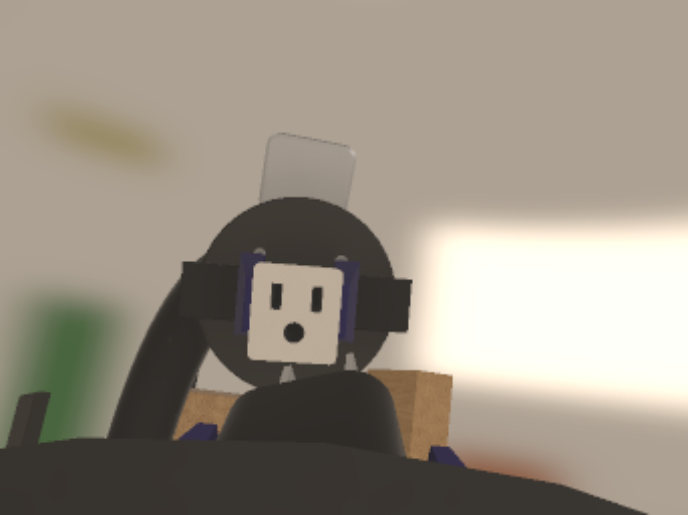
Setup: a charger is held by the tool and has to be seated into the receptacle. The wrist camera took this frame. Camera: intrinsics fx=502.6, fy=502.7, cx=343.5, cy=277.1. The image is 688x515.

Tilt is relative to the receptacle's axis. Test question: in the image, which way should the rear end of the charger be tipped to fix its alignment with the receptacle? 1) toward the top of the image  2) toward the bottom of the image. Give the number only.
1
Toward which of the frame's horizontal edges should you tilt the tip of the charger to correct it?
Toward the bottom edge
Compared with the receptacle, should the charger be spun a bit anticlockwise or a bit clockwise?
clockwise
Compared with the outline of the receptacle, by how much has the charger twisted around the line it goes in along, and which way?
Anticlockwise, 18°.
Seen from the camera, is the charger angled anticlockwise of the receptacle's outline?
Yes
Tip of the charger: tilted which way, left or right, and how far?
6° to the right
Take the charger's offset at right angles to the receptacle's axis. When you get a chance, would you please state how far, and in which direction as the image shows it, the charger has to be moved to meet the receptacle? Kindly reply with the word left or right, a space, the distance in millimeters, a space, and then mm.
left 7.4 mm
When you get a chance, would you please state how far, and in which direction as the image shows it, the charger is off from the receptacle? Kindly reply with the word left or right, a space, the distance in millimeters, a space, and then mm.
right 7.4 mm
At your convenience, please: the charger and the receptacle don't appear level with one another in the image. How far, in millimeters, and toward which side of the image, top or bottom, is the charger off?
Toward the bottom, 10.7 mm
